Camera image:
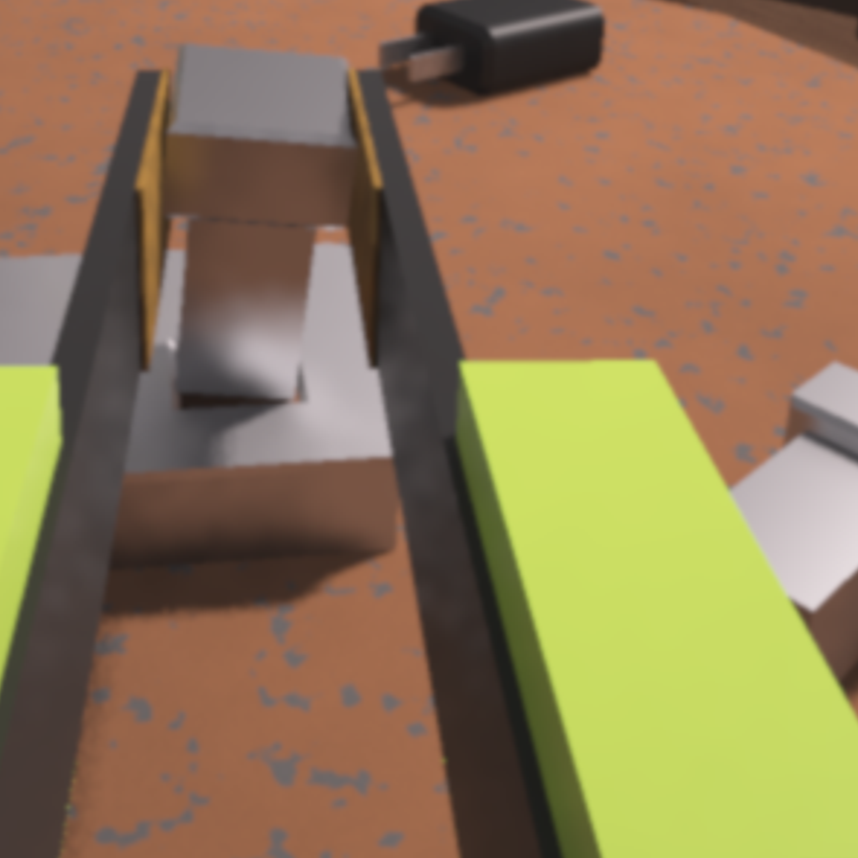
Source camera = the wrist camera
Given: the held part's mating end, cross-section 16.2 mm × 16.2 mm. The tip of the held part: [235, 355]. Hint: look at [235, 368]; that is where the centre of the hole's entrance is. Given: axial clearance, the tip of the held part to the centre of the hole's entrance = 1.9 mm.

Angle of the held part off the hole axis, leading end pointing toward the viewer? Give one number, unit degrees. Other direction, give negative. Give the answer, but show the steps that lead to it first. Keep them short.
If it were straight, the held part would be seen about 58° from end-on
It's seen about 50° from end-on
Its rear end leans 58 - 50 = 8° toward the viewer, so its leading end points away from the viewer
Answer: -8

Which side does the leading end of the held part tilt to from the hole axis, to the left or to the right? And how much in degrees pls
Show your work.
Leading end at [235, 355]
30 mm back along its center line: [254, 174]
If it were straight, that would be at [235, 159]
The difference has a component of 19.4 px to the right
At about 7.63 px/mm, that's 19.4 / 7.63 = 2.5 mm
Its rear end leans asin(2.5 / 30) = 5° that way, so its leading end points to the left
Answer: Left, 5°

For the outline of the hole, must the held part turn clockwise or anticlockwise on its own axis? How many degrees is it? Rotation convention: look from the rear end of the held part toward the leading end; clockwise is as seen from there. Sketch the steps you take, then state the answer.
Across its leading end, its midline runs from [177, 352] to [293, 359]
Matched to the hole, that would run from [177, 355] to [292, 356]
So it's rolled about 5° clockwise
Answer: Anticlockwise, 5°

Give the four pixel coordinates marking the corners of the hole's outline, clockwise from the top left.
[175, 340], [287, 334], [301, 398], [178, 405]

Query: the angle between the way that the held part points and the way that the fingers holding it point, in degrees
80°

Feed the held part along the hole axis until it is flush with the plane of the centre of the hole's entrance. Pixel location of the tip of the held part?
[235, 367]
